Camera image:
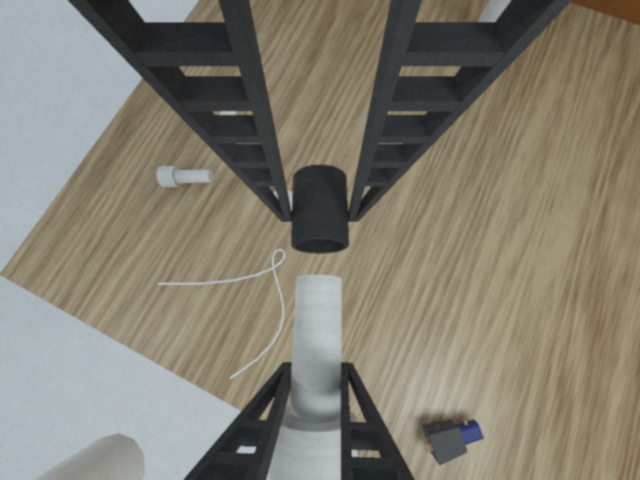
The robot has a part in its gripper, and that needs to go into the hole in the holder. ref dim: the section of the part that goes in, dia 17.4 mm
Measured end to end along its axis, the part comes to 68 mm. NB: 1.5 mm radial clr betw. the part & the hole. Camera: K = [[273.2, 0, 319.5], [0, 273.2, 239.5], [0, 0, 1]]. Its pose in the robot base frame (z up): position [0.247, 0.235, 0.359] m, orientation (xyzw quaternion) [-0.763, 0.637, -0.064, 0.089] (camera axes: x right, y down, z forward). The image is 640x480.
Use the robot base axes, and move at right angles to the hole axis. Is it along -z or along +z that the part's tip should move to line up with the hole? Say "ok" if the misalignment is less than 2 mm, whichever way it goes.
-z
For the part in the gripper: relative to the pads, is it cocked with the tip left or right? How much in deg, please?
Right, 2 deg
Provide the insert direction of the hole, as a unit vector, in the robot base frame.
[0.98, 0.19, -0.08]
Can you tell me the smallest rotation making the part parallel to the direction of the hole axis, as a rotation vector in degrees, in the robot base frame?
[0, 0, 2]
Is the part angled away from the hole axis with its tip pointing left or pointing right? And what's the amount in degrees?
Right, 2 deg
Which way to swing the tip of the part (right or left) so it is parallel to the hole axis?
Left
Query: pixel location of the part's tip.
(319,278)
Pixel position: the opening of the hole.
(320,246)
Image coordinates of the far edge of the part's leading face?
(319,281)
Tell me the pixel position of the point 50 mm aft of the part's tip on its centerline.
(314,428)
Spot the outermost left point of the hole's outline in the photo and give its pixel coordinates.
(295,246)
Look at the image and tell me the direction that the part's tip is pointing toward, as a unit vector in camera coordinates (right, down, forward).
[0.03, -0.96, 0.29]
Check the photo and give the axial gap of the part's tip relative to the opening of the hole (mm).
13.9 mm
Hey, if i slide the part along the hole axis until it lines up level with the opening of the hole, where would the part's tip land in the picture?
(318,244)
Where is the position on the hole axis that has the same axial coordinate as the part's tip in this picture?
(320,280)
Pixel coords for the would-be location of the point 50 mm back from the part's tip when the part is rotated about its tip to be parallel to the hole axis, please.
(319,428)
